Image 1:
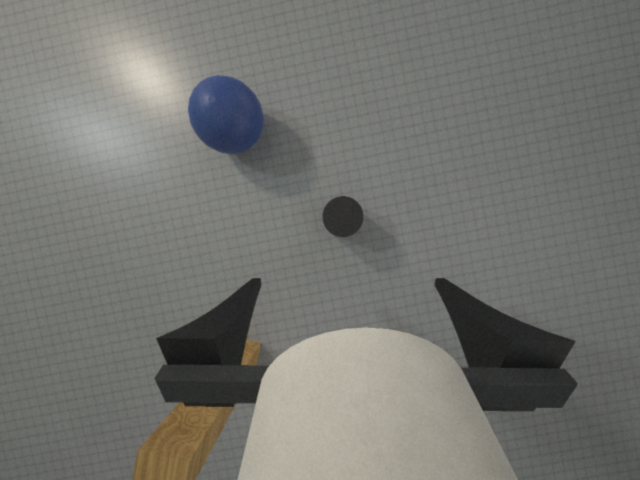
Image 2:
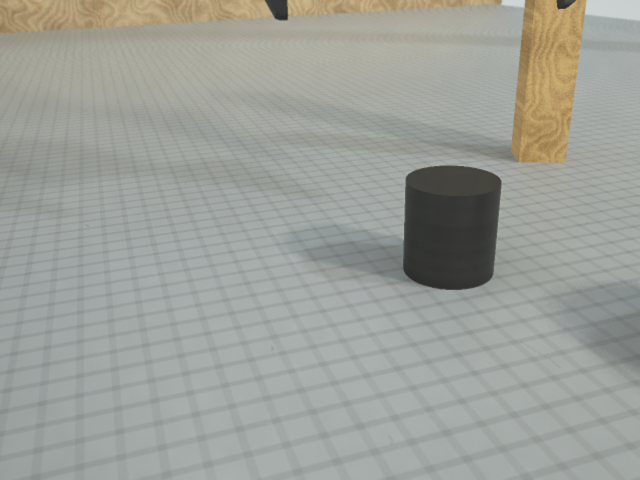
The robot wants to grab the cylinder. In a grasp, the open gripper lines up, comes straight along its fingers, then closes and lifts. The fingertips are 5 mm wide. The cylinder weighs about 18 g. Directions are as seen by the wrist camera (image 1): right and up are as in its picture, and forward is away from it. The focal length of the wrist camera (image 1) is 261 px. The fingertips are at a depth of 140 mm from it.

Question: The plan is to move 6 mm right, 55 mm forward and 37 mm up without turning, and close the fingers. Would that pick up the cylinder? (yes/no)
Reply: yes
